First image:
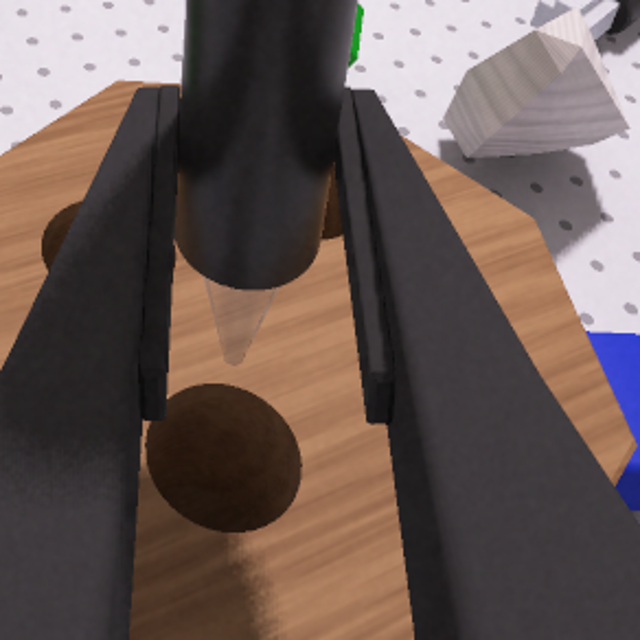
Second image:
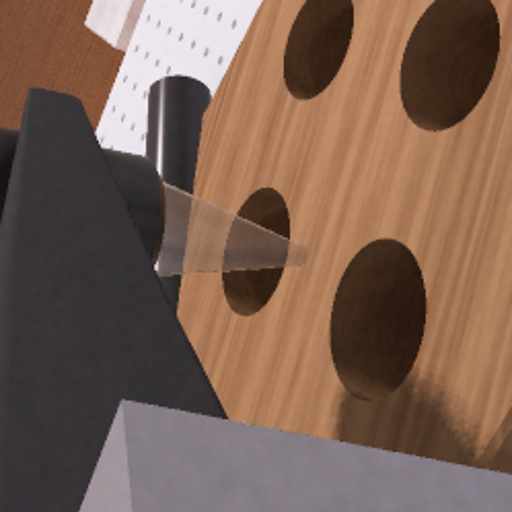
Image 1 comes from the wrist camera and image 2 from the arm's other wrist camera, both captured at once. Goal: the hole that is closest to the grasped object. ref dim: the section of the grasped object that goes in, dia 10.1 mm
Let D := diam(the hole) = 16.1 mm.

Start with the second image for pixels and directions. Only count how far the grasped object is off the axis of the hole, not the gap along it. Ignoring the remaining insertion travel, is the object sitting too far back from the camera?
Yes.
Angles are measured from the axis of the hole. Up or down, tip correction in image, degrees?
Down 7°
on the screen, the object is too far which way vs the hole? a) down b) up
b
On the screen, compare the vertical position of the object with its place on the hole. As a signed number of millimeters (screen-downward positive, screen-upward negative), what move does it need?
+3.5 mm
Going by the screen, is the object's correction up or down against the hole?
The correction is down on the screen.
